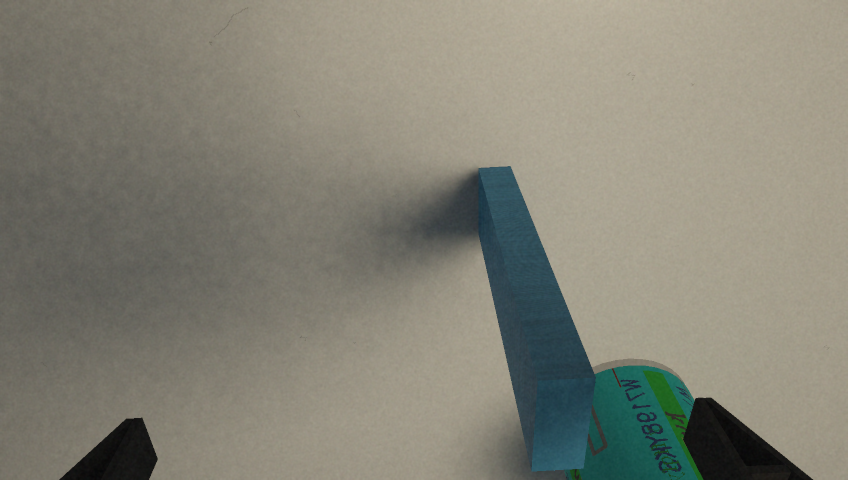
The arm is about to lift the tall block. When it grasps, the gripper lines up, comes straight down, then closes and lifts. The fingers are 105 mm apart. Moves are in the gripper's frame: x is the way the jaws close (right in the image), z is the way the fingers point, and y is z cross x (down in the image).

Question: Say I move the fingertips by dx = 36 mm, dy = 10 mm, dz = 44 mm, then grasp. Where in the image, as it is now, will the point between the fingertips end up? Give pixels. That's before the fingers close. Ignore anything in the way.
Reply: (551, 321)

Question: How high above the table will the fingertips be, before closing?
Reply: 97 mm

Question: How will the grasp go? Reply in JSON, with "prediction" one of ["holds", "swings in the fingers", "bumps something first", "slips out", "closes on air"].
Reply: {"prediction": "holds"}

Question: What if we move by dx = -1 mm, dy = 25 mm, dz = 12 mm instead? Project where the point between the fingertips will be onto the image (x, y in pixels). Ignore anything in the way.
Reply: (416, 464)

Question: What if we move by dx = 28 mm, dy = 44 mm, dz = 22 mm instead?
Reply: (527, 474)

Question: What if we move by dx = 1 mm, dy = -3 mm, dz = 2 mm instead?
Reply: (426, 409)
